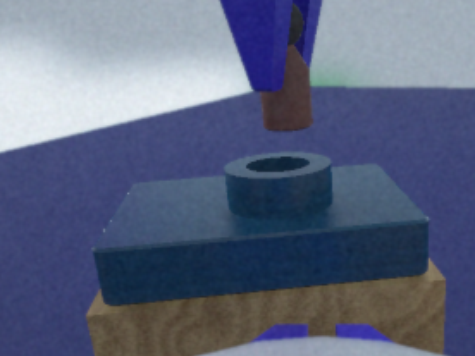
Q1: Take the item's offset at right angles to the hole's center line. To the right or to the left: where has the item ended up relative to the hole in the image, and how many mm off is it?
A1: To the right, 3.6 mm
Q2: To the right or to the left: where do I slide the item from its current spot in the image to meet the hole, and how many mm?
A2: To the left, 3.6 mm
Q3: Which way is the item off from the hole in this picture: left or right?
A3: right
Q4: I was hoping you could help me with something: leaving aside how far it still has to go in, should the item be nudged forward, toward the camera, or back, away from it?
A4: forward
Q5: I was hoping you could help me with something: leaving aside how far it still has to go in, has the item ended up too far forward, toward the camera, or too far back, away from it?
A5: back
